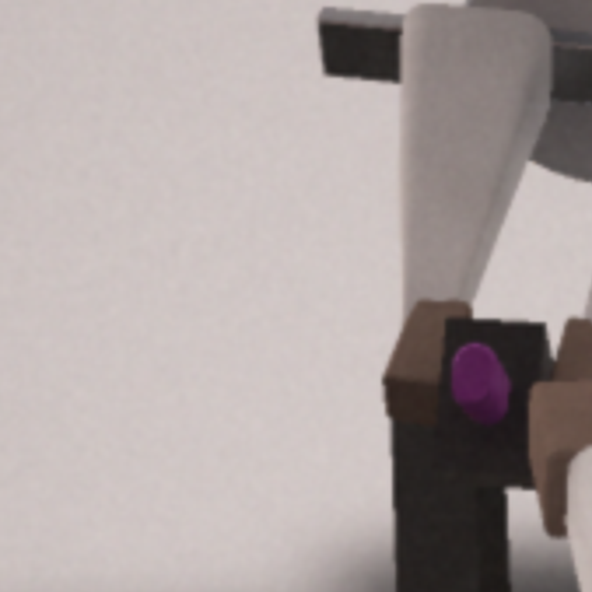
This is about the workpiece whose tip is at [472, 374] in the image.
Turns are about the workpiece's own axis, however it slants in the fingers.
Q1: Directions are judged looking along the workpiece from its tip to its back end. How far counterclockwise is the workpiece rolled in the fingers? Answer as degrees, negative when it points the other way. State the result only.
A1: 5
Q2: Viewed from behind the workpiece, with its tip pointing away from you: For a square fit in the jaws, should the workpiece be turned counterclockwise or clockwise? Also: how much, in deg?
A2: Counterclockwise, 5°
